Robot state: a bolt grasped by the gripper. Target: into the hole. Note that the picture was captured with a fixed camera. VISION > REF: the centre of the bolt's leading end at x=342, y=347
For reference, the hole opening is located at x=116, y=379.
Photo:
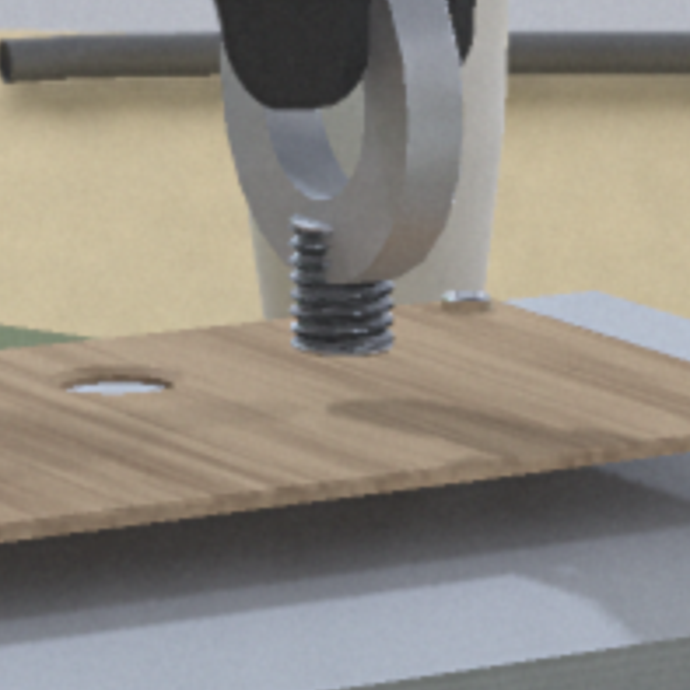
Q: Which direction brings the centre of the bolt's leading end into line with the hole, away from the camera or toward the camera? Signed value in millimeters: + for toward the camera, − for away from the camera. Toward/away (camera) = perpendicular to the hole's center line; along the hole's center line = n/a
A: -11
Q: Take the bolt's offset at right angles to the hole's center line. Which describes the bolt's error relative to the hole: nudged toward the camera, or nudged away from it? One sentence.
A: It's nudged toward the camera.
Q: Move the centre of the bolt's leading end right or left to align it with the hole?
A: Left
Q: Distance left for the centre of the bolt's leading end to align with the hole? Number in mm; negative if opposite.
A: 21
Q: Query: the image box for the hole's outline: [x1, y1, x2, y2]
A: [57, 367, 174, 391]
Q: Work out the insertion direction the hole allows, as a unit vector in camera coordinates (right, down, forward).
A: [-0.02, 0.95, 0.30]
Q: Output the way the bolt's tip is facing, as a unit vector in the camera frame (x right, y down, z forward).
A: [-0.03, 0.95, 0.31]
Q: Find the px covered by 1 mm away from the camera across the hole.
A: 2.1
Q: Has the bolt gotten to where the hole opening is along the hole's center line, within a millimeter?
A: No
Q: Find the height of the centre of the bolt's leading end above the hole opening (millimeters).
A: 5
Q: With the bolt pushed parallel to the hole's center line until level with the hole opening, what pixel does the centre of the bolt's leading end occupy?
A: x=343, y=401
